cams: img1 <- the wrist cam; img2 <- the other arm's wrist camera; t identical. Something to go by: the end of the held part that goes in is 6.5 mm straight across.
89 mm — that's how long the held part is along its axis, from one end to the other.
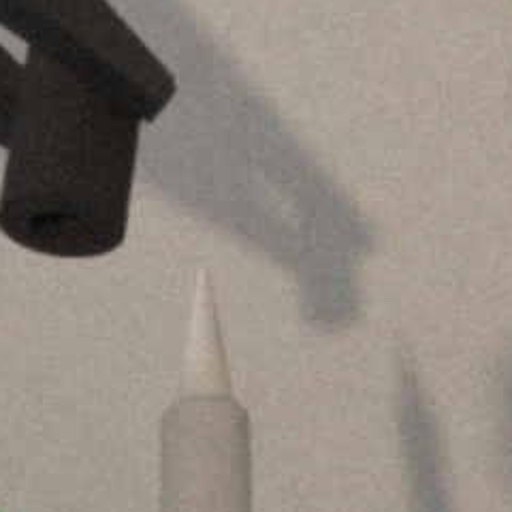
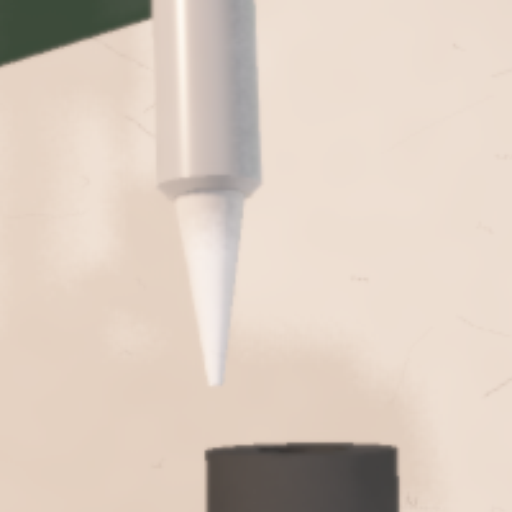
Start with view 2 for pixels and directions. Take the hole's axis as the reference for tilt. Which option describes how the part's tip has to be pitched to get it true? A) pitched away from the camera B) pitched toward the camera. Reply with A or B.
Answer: A
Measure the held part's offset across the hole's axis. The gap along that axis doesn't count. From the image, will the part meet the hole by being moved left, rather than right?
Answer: No
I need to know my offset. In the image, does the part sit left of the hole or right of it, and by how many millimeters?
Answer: Left of it, 7.2 mm
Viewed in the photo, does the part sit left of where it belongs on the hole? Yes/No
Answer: Yes
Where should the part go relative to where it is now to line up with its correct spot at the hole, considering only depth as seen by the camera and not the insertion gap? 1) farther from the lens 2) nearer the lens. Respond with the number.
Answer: 2
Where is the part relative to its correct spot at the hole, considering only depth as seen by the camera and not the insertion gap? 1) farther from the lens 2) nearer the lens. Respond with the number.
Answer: 1
